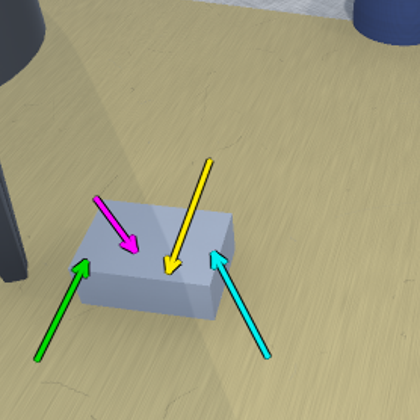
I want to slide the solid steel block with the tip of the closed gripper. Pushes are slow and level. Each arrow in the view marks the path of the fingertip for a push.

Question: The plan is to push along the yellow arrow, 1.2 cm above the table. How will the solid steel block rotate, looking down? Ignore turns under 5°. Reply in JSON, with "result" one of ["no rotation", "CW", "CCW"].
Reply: {"result": "CW"}
